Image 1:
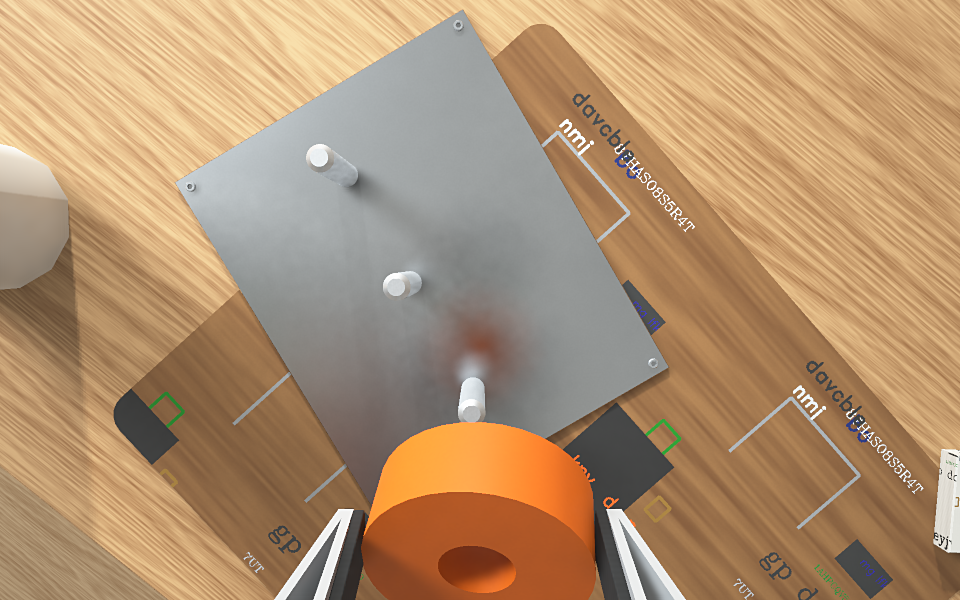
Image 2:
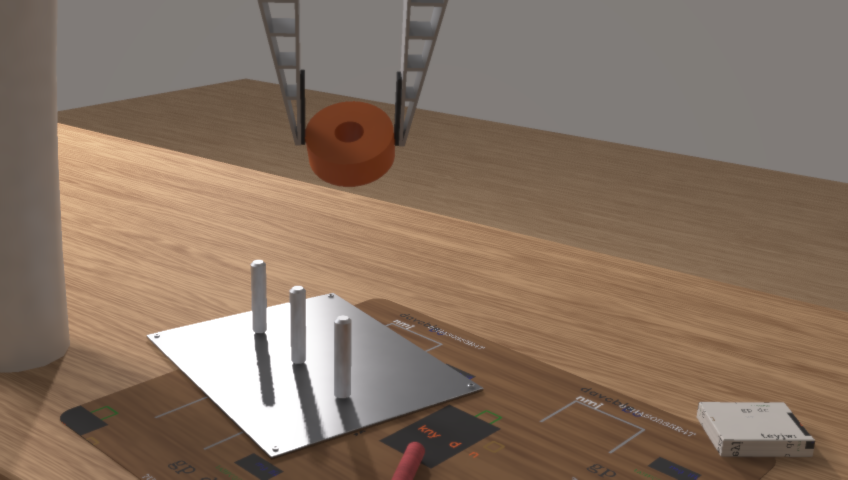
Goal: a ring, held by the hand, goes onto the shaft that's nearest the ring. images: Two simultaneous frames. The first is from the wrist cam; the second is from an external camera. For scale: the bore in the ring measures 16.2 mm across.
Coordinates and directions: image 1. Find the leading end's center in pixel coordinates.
(485, 498)
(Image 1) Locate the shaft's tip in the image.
(471, 414)
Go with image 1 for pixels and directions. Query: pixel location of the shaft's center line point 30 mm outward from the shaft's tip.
(470, 434)
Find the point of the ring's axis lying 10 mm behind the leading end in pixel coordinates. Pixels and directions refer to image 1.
(481, 535)
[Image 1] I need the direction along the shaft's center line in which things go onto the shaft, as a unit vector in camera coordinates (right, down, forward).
[0.00, -0.06, 1.00]
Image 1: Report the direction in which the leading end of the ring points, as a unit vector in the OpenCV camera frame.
[0.11, -0.57, 0.82]
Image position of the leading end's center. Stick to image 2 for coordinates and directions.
(352, 155)
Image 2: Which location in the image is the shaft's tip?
(343, 317)
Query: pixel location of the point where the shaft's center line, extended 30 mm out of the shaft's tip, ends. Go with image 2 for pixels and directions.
(343, 270)
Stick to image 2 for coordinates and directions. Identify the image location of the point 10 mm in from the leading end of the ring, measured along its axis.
(350, 142)
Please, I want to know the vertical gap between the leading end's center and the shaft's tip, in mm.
98.3
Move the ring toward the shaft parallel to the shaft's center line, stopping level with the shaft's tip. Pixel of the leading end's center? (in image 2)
(350, 315)
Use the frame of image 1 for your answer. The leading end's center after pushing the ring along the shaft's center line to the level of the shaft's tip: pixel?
(483, 406)
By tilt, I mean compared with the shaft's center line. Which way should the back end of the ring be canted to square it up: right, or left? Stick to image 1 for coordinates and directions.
It should be canted right.
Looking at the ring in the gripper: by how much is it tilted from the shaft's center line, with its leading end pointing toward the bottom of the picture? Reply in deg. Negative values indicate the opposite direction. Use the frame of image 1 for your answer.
-31
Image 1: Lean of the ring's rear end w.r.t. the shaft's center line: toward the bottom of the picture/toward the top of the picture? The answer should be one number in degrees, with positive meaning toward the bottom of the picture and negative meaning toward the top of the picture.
31
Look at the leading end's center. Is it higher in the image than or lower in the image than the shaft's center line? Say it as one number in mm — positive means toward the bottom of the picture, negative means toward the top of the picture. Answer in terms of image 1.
-2.9
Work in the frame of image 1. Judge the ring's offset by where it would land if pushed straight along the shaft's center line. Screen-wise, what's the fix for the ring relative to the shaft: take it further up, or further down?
Take it further down on the screen.
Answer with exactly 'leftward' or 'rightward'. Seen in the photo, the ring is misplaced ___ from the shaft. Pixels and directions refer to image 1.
rightward
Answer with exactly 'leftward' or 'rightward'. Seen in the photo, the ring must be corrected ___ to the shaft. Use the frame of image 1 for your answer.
leftward
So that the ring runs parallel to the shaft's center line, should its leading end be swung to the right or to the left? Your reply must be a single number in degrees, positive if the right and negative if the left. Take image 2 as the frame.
-5
